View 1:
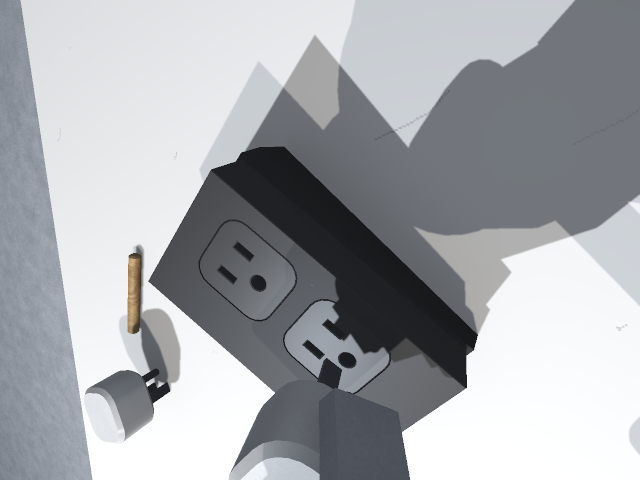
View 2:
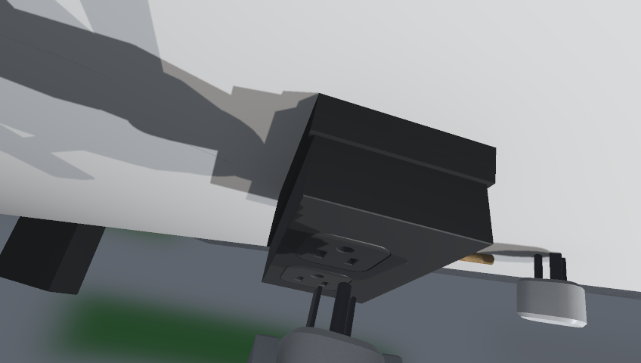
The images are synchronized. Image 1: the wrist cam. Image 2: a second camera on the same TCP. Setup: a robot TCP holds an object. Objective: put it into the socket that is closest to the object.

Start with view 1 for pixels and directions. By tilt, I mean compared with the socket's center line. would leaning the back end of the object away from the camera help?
yes

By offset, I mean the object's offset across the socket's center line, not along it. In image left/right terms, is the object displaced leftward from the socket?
No

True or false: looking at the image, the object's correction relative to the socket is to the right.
False

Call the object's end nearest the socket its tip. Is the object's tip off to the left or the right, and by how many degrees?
The left, 6.5°

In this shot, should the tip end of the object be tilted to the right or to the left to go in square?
It should be tilted to the right.

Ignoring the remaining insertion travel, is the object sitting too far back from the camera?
Yes.

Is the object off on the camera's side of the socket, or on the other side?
the other side

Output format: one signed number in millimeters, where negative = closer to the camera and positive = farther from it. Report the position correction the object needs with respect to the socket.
-1.4
